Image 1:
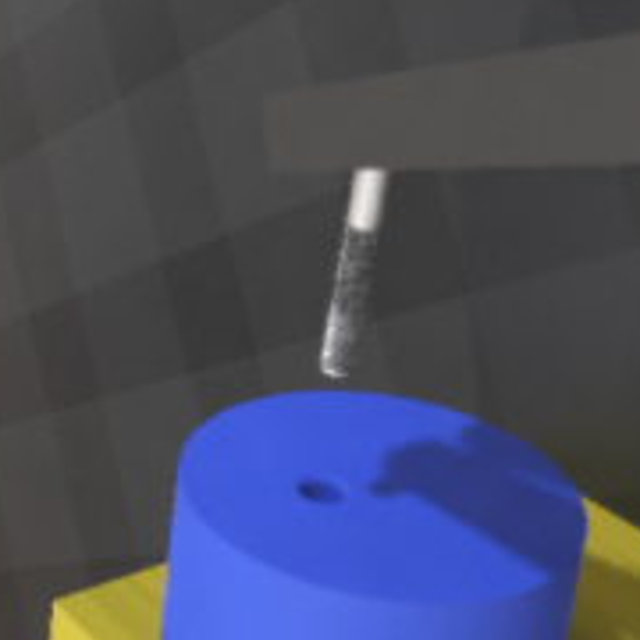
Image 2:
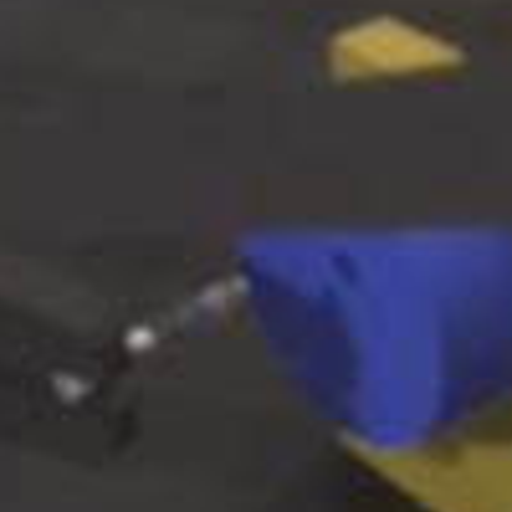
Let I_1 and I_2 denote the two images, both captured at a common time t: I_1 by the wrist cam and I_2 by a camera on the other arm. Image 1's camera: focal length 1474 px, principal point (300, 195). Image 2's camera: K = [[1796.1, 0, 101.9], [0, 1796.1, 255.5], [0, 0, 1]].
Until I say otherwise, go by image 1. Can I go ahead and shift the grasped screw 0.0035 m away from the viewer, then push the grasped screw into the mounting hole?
Not yet. Swing the grasped screw's rear end 2° to the left and 2° toward the viewer, pivoting on its tip. Then make that move, and push it straight in.

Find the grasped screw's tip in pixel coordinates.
(335, 369)

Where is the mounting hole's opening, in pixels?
(323, 488)

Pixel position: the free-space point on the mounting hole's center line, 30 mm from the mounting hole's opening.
(366, 189)

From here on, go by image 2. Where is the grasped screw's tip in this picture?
(240, 289)

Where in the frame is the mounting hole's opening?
(343, 272)

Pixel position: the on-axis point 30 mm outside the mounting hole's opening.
(141, 370)

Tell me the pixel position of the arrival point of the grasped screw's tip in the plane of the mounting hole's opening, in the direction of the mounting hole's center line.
(331, 245)

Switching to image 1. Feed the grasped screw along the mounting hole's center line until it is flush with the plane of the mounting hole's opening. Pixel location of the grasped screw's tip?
(316, 506)
